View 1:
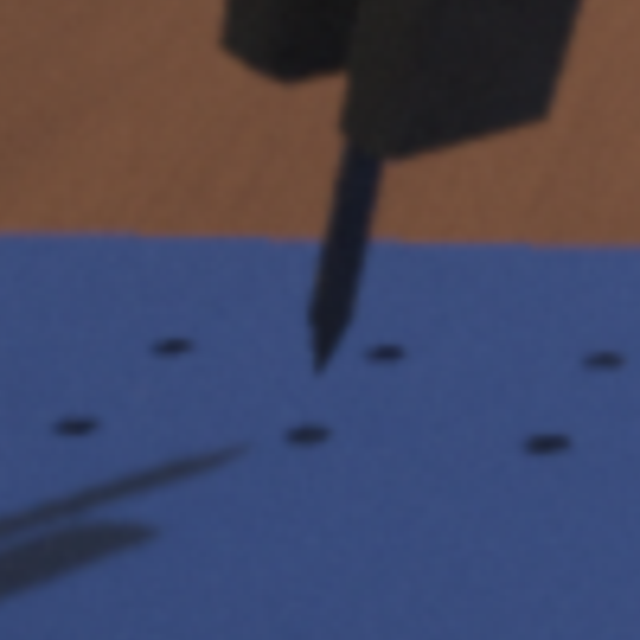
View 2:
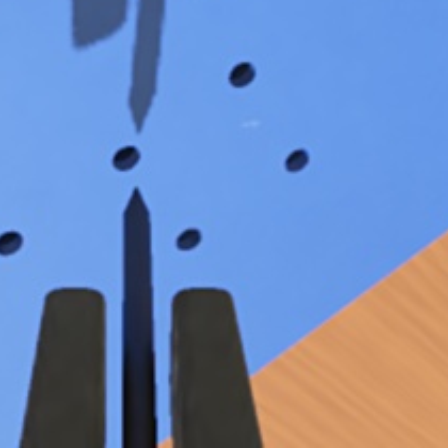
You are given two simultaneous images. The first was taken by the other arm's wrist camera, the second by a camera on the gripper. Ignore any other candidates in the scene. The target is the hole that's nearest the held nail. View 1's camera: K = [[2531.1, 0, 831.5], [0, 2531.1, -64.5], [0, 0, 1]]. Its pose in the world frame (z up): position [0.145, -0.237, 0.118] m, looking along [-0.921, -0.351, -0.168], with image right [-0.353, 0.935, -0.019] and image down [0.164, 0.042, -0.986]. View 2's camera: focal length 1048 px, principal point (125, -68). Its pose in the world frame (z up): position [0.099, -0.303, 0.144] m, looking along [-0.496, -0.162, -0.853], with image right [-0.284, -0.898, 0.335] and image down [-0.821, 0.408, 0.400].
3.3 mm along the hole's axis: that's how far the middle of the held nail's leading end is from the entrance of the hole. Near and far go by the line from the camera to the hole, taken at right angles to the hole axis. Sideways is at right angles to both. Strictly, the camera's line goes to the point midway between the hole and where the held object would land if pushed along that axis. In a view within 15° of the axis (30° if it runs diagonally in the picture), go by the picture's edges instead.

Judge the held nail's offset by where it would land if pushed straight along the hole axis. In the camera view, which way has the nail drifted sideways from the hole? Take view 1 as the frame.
To the right

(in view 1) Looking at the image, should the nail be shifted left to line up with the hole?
Yes

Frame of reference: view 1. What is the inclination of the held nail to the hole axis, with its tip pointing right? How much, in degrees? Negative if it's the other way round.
-12.4

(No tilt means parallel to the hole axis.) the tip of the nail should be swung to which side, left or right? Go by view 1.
right

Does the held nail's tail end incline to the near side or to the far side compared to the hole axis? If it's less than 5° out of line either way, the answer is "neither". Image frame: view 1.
near side

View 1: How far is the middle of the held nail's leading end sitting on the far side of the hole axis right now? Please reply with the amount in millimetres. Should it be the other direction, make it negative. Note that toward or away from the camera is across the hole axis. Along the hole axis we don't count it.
0.4
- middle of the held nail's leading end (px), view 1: (318, 373)
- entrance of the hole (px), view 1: (305, 435)
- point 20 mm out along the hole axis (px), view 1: (285, 73)
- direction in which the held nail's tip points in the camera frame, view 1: [-0.25, 0.90, 0.36]
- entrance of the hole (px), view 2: (126, 158)
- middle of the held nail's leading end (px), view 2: (136, 188)
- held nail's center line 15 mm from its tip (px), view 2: (138, 314)
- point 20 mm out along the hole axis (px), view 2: (214, 311)
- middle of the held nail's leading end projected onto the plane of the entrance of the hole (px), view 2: (124, 166)
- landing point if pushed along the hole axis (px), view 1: (321, 431)
